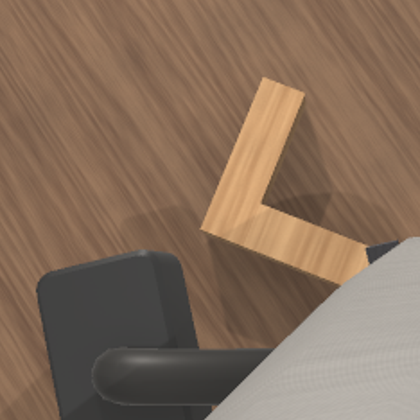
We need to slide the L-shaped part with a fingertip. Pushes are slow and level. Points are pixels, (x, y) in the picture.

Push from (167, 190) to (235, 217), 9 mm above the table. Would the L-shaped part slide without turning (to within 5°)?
No
